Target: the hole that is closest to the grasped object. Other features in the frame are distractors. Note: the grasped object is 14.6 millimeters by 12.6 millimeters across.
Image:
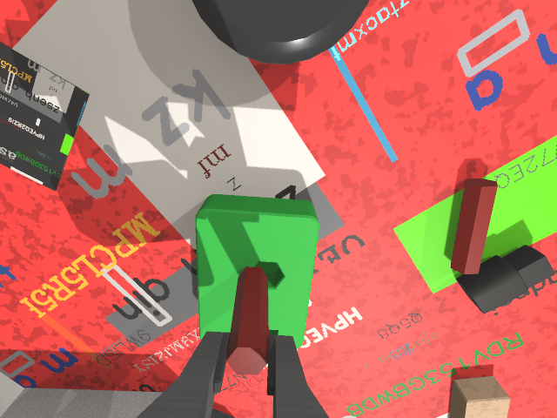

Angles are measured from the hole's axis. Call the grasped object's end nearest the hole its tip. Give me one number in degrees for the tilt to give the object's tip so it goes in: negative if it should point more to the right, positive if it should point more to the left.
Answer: -2.5°
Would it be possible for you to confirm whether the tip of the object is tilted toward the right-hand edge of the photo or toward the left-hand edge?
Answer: It is tilted toward the left-hand edge.
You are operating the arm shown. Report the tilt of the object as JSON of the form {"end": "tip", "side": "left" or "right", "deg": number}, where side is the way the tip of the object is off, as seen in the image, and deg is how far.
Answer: {"end": "tip", "side": "left", "deg": 2.5}
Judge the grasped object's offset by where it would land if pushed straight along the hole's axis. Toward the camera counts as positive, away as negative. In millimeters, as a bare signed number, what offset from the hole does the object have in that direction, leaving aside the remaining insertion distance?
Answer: -1
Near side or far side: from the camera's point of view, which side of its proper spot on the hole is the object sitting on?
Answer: Far side
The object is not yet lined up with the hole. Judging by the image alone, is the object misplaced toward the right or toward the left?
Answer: Toward the left
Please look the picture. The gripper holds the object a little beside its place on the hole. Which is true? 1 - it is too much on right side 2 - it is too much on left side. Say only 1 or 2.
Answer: 2
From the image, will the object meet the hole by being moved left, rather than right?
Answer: No
